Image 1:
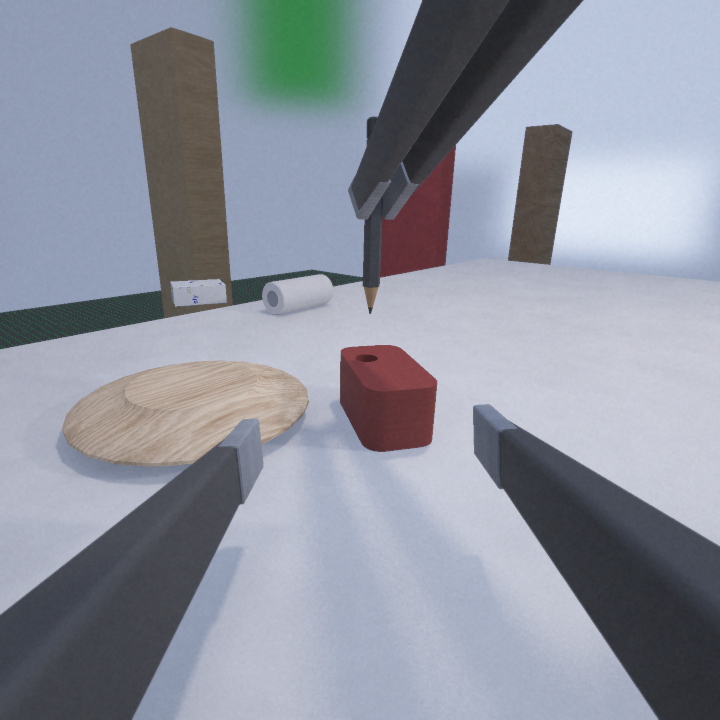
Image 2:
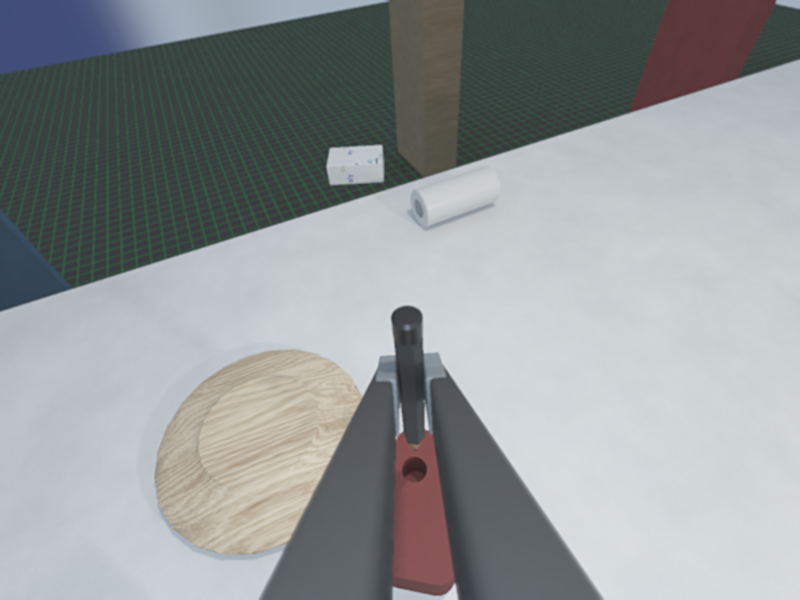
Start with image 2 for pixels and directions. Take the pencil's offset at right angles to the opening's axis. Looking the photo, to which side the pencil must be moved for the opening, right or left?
Left
